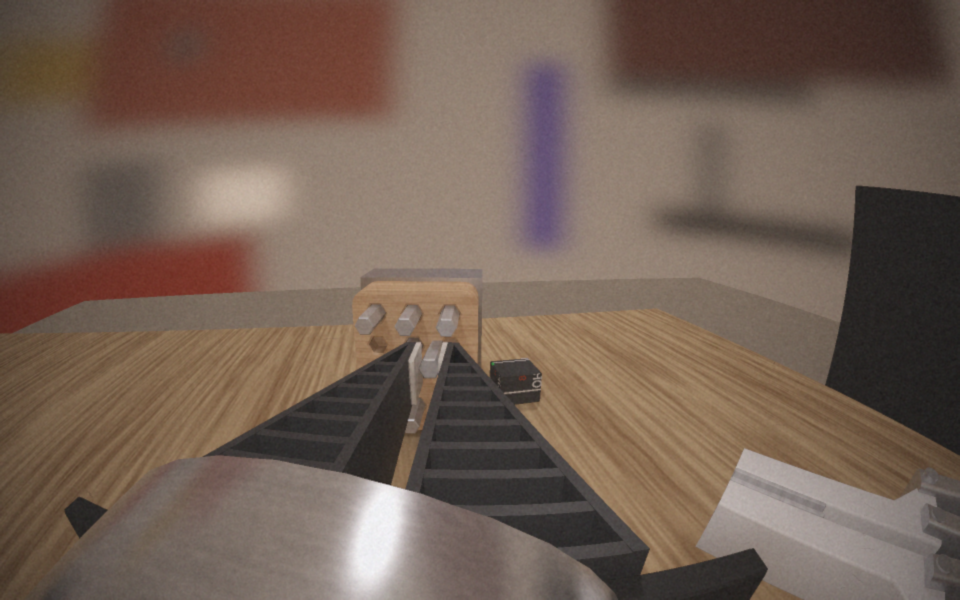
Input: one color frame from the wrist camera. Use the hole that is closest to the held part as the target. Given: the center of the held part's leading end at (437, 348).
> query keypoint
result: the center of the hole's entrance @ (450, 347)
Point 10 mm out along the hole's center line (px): (448, 355)
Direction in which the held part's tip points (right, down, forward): [0.00, -0.13, 0.99]
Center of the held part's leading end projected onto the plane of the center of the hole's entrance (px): (439, 341)
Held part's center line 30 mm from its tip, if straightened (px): (429, 376)
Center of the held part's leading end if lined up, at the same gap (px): (448, 354)

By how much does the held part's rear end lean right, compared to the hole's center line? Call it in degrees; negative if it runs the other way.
-1.4

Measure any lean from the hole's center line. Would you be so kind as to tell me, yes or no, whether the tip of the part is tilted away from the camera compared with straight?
Yes

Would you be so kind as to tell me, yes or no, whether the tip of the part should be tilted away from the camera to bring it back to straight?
No

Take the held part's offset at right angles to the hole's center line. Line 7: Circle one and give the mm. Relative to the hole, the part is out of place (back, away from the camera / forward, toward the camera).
Forward, toward the camera, 1.7 mm

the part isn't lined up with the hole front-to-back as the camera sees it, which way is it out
forward, toward the camera
